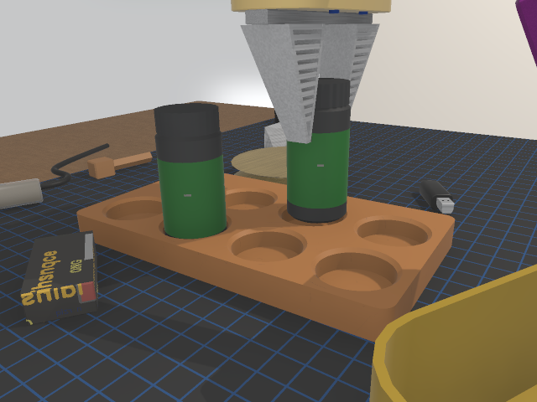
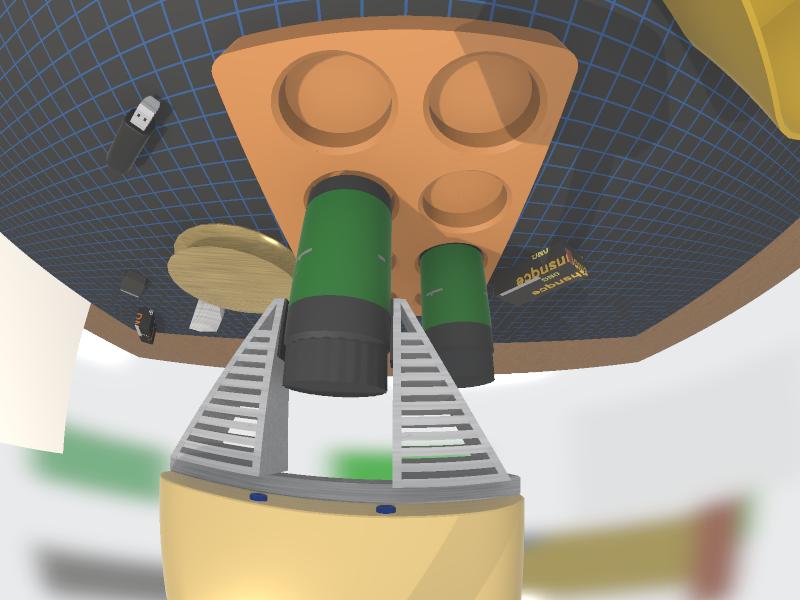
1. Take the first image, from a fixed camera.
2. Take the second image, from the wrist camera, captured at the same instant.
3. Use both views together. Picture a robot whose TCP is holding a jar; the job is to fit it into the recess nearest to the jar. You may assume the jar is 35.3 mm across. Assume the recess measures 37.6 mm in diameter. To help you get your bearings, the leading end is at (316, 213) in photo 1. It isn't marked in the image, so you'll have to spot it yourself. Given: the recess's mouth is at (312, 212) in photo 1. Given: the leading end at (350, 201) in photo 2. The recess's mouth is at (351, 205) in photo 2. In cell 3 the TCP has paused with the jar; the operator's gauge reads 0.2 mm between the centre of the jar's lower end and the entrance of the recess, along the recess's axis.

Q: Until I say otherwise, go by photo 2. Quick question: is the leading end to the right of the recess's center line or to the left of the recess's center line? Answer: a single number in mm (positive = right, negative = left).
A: -0.6

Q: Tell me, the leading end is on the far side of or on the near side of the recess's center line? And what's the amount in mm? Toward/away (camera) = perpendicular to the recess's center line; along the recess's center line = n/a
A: Near side, 2.6 mm
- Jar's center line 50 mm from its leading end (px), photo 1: (318, 130)
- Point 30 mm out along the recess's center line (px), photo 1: (313, 164)
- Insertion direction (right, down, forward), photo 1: [0.02, 0.94, 0.34]
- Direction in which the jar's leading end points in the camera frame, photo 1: [0.02, 0.94, 0.34]
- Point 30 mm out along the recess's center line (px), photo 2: (345, 265)
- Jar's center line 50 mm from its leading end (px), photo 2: (339, 311)
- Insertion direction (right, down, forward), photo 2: [0.00, -0.90, 0.44]
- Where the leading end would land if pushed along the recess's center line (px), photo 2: (350, 201)
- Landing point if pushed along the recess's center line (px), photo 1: (316, 213)
